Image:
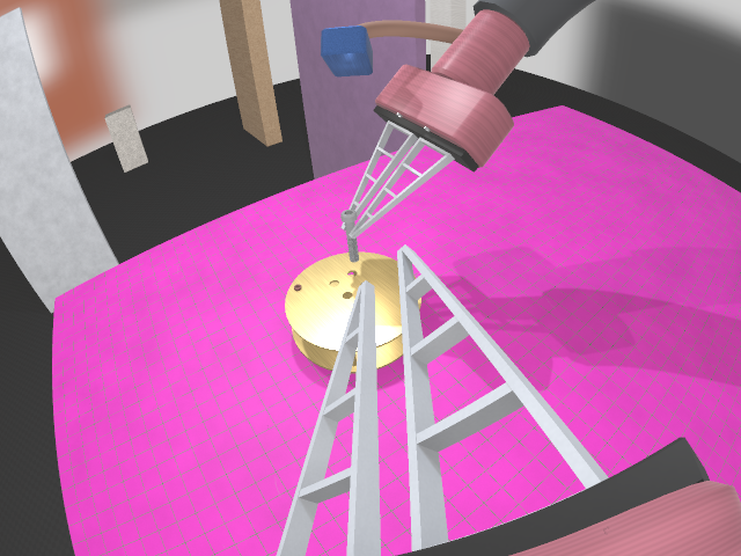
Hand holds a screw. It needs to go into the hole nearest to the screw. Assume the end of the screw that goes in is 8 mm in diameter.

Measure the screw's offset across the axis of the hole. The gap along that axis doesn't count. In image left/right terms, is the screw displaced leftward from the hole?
No
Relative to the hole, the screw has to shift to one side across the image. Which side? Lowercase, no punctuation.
left
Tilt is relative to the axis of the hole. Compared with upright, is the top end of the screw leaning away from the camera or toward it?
away
